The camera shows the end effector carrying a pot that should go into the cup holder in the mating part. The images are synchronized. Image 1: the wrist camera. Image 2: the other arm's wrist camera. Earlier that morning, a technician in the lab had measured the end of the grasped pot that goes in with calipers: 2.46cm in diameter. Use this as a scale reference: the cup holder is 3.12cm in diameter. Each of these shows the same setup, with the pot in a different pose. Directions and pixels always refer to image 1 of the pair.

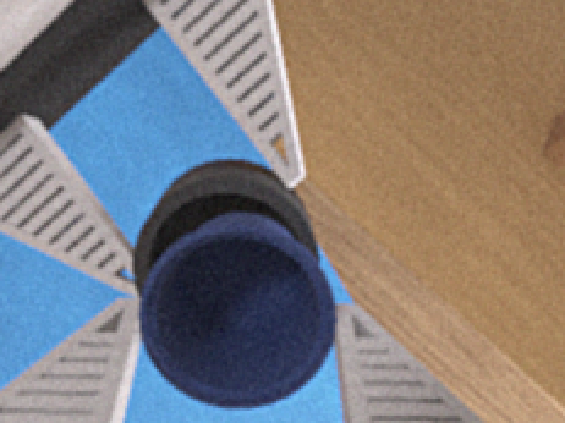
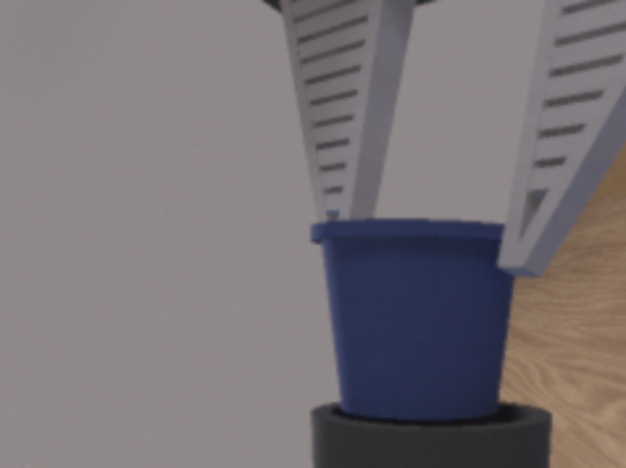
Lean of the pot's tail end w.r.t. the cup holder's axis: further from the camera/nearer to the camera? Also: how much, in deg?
nearer, 0.1 deg
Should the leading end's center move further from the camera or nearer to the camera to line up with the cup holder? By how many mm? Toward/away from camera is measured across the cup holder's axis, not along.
nearer, 0.1 mm
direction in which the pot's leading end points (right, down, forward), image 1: [-0.04, -0.35, 0.94]
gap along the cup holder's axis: 0.2 mm

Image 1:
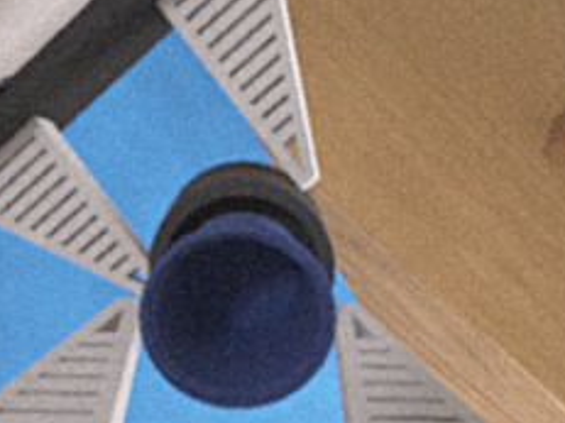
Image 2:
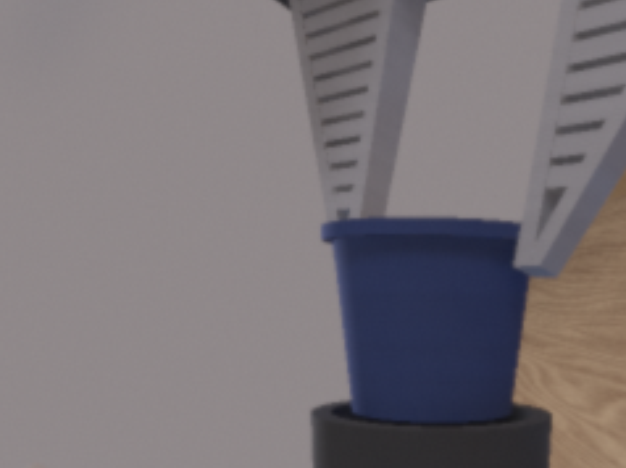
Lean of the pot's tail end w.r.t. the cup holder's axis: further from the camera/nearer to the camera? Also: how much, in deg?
0.0 deg
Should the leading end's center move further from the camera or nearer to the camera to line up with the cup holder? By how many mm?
0.0 mm
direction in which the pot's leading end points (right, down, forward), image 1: [-0.04, -0.36, 0.93]
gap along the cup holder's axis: 0.1 mm

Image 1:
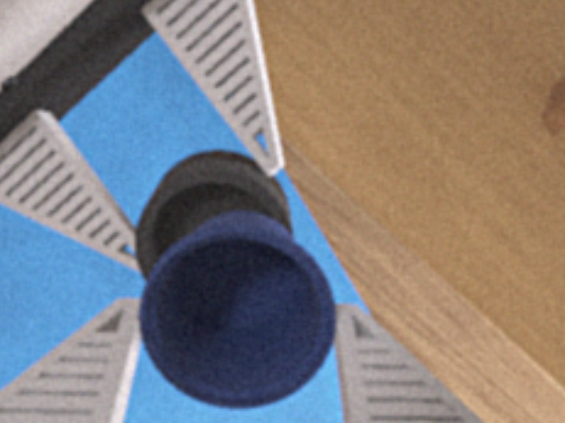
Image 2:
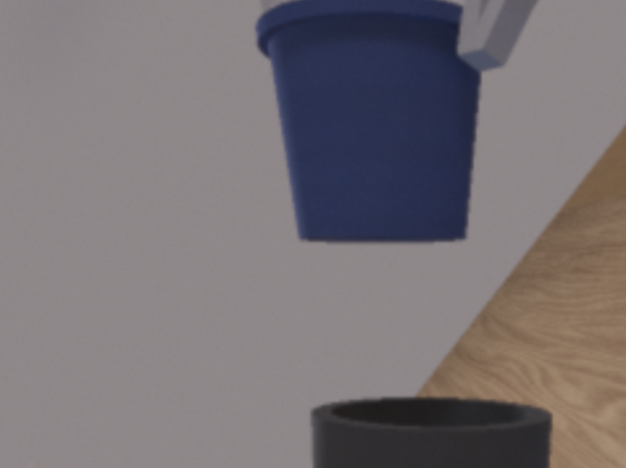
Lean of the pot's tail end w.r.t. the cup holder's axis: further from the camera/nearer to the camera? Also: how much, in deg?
nearer, 2.0 deg
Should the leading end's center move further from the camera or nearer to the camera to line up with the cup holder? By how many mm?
further, 4.4 mm
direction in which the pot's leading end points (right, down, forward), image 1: [-0.04, -0.37, 0.93]
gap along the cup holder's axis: 24.8 mm

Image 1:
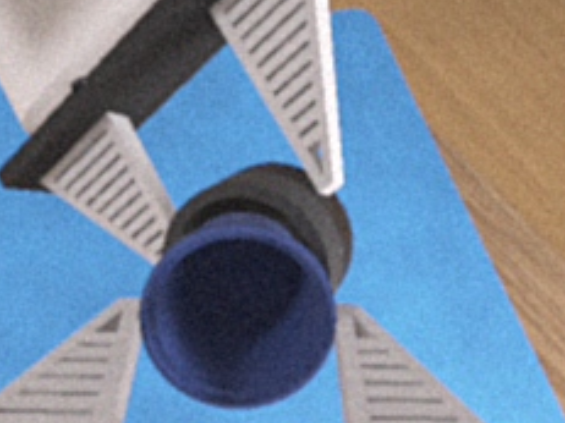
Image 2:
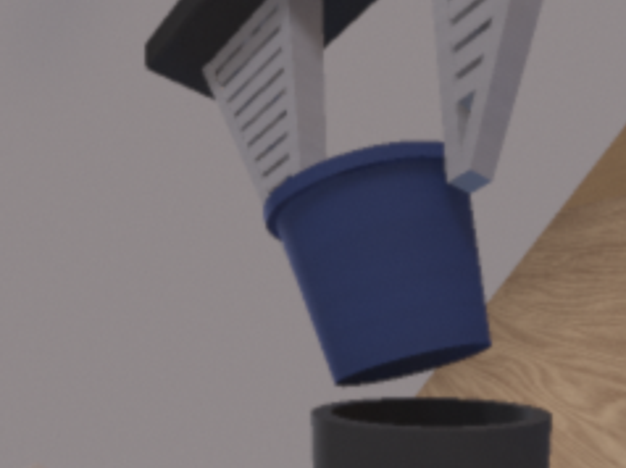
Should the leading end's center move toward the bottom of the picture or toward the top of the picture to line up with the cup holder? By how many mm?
down, 1.8 mm
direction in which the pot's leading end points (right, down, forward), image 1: [-0.04, -0.36, 0.93]
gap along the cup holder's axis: 6.8 mm

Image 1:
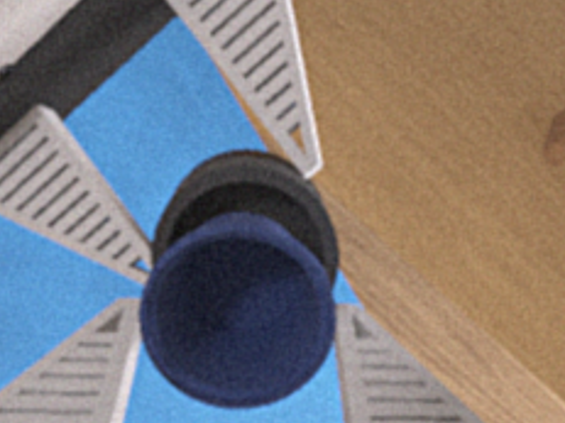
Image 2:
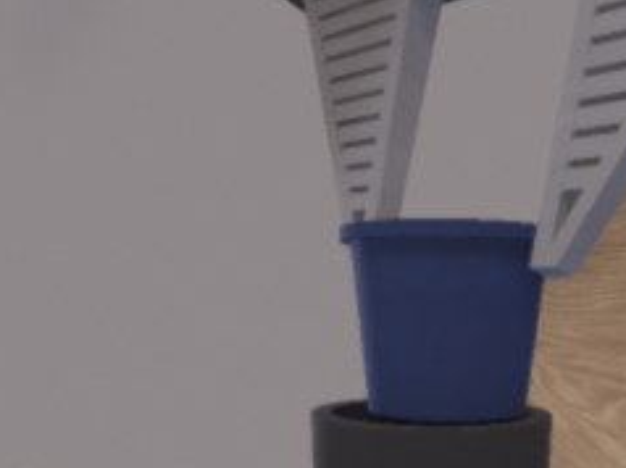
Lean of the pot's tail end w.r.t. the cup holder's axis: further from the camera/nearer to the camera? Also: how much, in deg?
nearer, 0.1 deg
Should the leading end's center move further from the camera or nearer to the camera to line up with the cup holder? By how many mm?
nearer, 2.7 mm
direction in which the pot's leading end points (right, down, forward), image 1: [-0.04, -0.35, 0.93]
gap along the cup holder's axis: 0.2 mm
